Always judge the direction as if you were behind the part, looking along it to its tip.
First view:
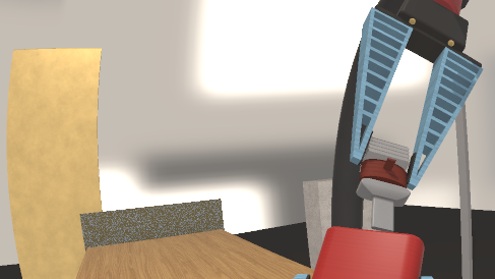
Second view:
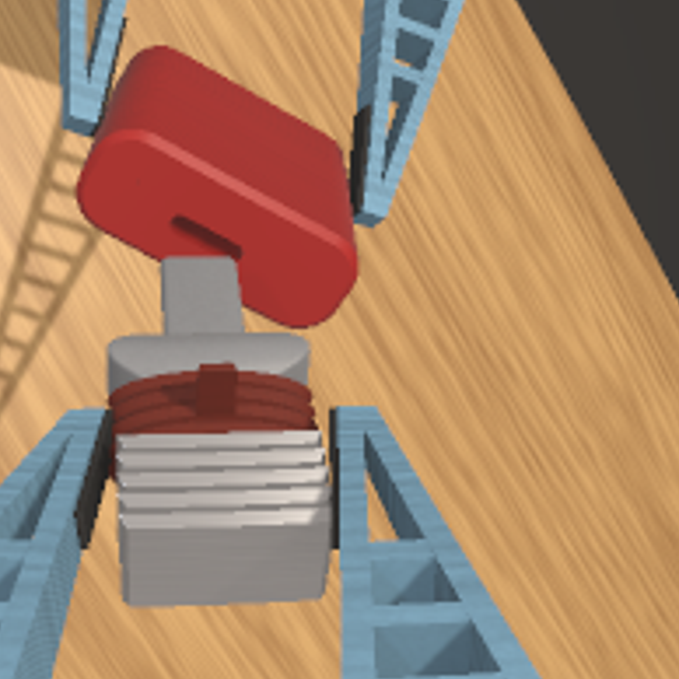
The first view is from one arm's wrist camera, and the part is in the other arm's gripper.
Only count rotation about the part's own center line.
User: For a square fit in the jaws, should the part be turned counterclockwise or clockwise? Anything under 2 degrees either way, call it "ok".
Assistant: counterclockwise
